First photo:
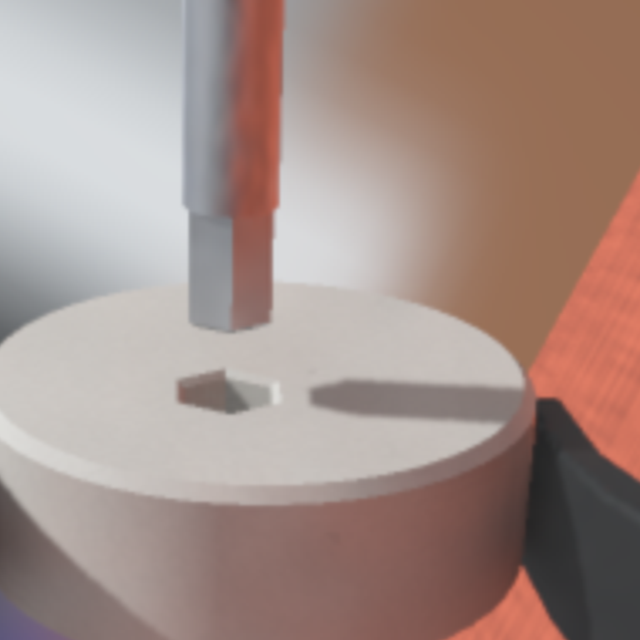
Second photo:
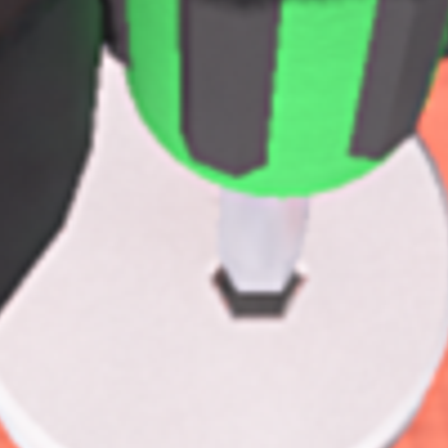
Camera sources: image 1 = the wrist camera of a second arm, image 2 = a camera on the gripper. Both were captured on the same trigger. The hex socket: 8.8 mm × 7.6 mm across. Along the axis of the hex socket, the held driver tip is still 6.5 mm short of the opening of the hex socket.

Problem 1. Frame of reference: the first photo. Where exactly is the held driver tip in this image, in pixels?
(229, 319)
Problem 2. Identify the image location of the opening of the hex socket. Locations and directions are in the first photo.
(228, 390)
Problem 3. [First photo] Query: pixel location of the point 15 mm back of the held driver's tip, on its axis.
(231, 143)
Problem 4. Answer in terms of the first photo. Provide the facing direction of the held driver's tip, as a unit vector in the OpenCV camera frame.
[0.00, 0.91, 0.41]
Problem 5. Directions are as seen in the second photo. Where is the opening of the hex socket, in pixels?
(257, 274)
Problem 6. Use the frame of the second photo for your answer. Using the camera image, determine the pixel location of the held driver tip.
(259, 256)
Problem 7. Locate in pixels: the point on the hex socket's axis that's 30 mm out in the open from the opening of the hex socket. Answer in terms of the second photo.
(266, 180)
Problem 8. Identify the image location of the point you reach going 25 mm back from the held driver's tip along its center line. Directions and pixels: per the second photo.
(267, 175)
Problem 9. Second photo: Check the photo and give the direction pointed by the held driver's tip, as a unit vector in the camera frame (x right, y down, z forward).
[0.01, 0.40, 0.92]
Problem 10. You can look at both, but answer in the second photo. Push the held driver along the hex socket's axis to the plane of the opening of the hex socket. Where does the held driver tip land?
(257, 274)
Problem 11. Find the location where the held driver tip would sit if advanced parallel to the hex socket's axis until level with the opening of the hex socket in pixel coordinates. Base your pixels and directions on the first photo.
(228, 390)
